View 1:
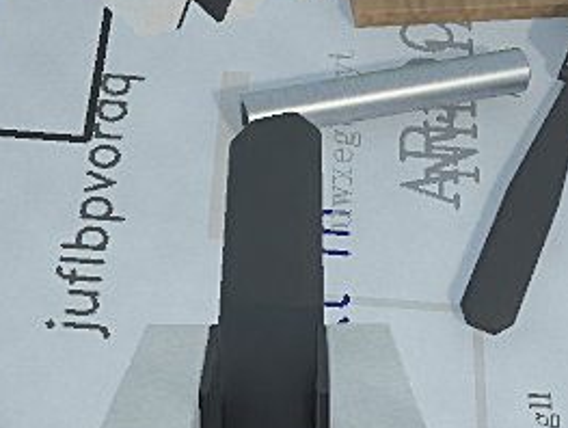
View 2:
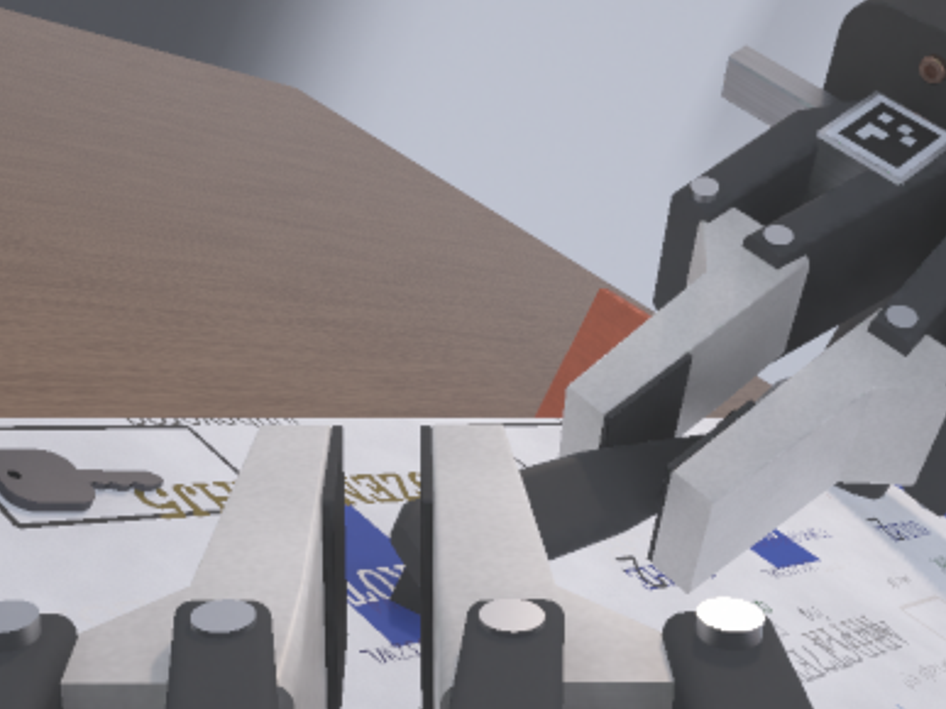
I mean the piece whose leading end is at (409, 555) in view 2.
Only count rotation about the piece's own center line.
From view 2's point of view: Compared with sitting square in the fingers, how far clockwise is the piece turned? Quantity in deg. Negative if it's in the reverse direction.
16
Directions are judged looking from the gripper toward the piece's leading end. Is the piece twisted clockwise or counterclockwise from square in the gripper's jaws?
Counterclockwise
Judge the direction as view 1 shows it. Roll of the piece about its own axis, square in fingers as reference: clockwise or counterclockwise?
Counterclockwise
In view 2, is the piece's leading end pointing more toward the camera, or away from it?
Toward
